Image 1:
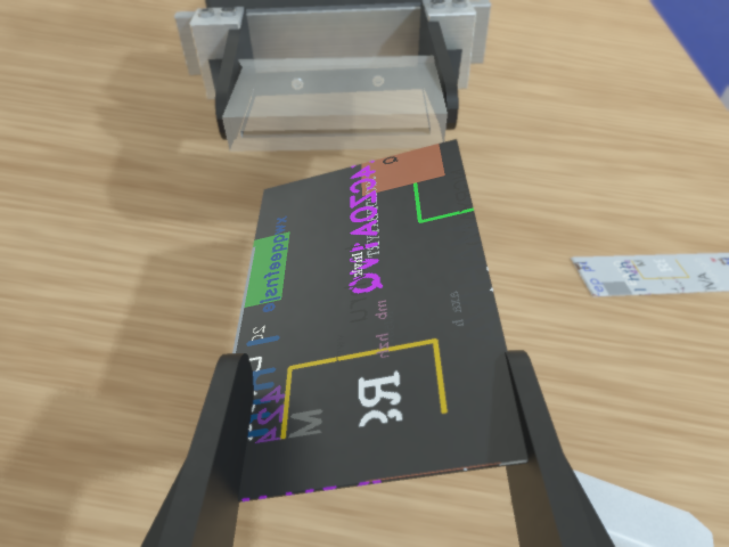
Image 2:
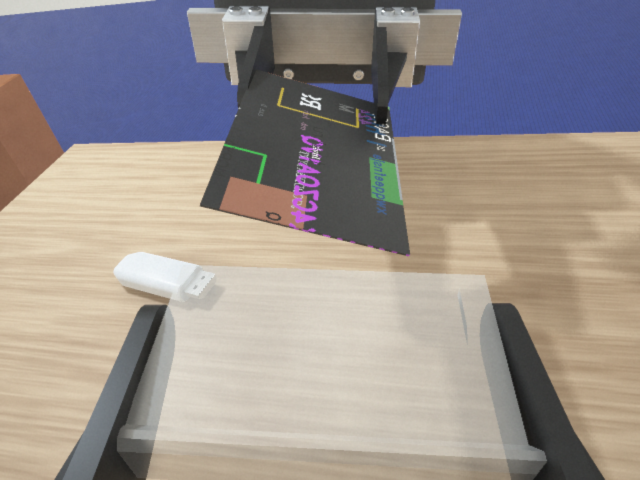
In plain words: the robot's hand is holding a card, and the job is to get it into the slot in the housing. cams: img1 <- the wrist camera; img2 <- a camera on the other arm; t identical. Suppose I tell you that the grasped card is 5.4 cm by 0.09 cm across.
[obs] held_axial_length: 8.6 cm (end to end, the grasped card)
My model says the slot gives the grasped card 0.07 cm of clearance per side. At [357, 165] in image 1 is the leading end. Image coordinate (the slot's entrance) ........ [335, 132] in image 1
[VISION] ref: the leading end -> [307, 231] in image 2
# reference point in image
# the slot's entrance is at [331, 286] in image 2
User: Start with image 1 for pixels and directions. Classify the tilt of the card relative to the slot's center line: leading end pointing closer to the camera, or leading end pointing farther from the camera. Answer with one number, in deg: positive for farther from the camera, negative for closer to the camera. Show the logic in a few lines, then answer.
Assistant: Leading end at [357, 165]
50 mm back along its center line: [357, 309]
If it were straight, that would be at [354, 300]
The difference has a component of 8.7 px farther from the camera
At about 3.42 px/mm, that's 8.7 / 3.42 = 2.5 mm
Its rear end leans asin(2.5 / 50) = 3° that way, so its leading end points closer to the camera
=> -3
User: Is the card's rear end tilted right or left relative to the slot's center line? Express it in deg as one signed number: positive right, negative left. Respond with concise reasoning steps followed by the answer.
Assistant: Leading end at [357, 165]
50 mm back along its center line: [357, 309]
If it were straight, that would be at [354, 300]
The difference has a component of 3.9 px right
At about 4.95 px/mm, that's 3.9 / 4.95 = 0.8 mm
Its rear end leans asin(0.8 / 50) = 1° that way, so its leading end points left
=> 1
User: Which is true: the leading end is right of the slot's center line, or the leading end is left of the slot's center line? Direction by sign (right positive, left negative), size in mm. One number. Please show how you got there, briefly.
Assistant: Leading end at [357, 165], slot at [335, 132]
Gap along the axis ≈ 17.8 mm
Pushed straight in, it lands at [357, 132]
Its miss has a component of 22.3 px right
Scale that way ≈ 3.43 px/mm
Offset = 22.3 / 3.43 = 6.5 mm
=> 6.5
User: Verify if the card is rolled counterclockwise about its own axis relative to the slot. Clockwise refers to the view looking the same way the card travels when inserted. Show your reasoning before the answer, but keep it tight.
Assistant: Across its leading end, its midline runs from [269, 188] to [451, 141]
Matched to the slot, that would run from [261, 168] to [452, 163]
So it's rolled about 16° counterclockwise
=> Yes
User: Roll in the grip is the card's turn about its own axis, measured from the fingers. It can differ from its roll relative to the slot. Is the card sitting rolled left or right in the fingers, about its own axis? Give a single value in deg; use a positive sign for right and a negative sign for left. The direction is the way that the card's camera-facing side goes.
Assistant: -16
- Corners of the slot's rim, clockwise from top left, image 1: [240, 130], [430, 127], [429, 134], [242, 138]
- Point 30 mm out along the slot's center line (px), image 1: [330, 191]
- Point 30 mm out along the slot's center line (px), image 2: [335, 200]
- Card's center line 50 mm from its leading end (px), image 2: [318, 134]
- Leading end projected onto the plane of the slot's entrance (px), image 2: [301, 286]
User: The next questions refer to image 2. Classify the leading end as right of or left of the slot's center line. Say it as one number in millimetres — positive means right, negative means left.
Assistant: -6.5
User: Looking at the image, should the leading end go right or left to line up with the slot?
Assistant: Right
